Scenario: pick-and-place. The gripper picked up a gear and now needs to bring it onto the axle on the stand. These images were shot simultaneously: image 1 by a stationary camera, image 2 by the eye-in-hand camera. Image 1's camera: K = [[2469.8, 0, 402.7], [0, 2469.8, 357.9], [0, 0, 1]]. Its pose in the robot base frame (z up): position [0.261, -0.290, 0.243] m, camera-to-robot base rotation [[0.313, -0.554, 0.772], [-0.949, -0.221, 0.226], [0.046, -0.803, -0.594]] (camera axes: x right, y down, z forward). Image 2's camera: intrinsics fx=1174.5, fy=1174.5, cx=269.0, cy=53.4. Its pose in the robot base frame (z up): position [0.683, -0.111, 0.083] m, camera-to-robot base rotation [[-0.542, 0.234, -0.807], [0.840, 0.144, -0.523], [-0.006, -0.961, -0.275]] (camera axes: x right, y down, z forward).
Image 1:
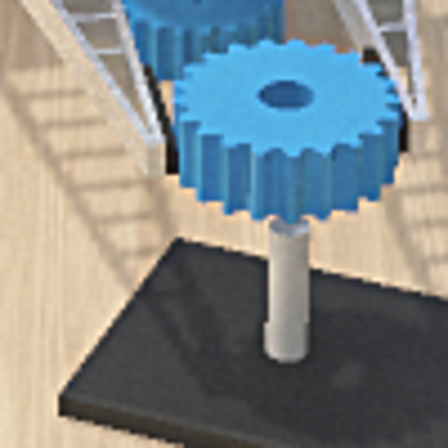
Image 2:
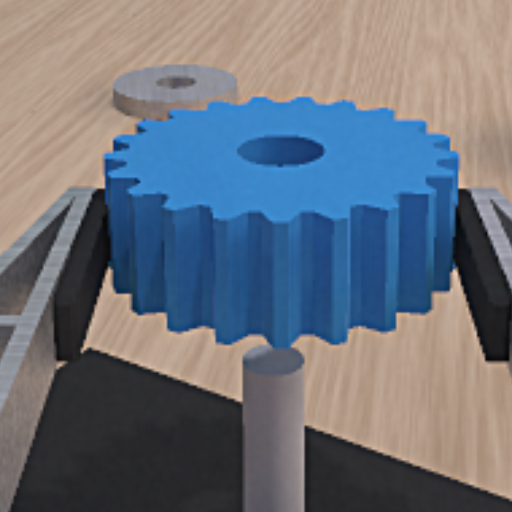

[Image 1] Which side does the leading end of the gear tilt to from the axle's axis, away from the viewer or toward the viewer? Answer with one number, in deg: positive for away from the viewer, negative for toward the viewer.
0
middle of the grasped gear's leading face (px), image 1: x=285, y=162
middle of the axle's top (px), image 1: x=289, y=224
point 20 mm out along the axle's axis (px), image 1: x=292, y=121
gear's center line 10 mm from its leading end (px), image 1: x=286, y=109
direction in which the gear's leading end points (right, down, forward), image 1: [-0.05, 0.80, 0.60]
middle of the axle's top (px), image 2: x=273, y=359
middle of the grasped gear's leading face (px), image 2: x=281, y=260
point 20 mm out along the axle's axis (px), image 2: x=272, y=192
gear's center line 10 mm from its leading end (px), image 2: x=281, y=174
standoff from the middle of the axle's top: 12.2 mm
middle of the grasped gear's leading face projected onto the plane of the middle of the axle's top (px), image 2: x=282, y=361
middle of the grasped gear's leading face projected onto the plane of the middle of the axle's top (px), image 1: x=283, y=224
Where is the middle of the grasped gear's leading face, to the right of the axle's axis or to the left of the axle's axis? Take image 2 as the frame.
right
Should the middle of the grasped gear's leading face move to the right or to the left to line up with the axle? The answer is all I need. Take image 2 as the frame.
left
